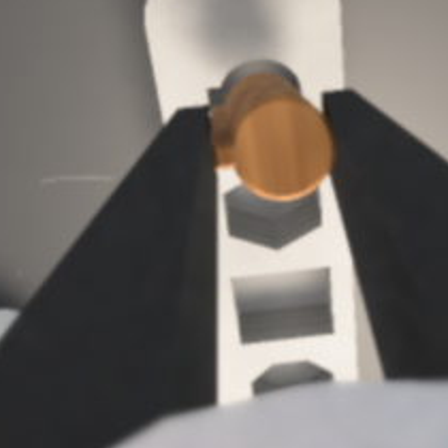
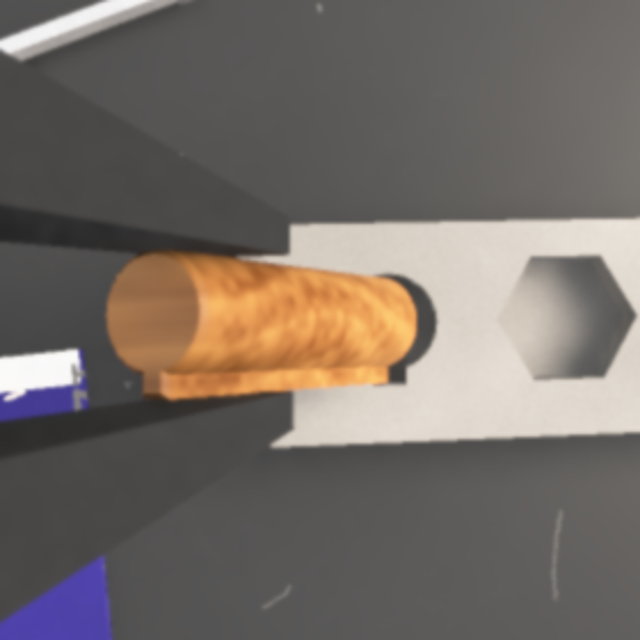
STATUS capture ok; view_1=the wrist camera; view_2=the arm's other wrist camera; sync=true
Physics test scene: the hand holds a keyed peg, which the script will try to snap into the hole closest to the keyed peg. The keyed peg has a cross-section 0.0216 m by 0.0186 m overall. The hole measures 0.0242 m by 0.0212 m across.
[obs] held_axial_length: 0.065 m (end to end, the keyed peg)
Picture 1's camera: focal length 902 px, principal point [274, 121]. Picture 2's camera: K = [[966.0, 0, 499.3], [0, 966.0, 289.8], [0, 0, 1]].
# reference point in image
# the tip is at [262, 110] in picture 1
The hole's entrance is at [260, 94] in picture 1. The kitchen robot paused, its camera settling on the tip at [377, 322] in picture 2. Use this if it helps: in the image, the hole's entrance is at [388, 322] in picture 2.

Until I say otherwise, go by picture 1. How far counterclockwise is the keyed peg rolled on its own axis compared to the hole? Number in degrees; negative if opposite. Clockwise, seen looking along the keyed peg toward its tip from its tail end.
0
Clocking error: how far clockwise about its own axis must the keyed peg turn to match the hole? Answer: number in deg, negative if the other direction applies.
0
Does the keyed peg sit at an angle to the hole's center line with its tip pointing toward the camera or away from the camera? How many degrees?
Away, 28°
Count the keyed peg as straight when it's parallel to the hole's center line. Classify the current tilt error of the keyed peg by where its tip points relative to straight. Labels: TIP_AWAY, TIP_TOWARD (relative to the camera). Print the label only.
TIP_AWAY
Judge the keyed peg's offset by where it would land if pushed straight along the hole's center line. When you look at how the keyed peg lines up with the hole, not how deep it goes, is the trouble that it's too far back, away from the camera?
No
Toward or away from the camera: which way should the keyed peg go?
Away from the camera
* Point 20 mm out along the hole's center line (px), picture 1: [266, 140]
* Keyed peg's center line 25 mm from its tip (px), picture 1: [268, 122]
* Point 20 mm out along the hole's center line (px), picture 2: [387, 322]
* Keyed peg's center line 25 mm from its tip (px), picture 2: [309, 319]
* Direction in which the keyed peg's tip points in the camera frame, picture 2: [0.38, 0.05, 0.92]
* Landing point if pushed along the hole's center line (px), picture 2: [378, 322]
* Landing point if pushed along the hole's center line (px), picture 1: [259, 88]
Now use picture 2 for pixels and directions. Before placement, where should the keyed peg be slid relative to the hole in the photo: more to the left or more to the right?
It should be slid more to the right.
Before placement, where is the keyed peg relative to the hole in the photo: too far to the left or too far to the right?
It's too far to the left.
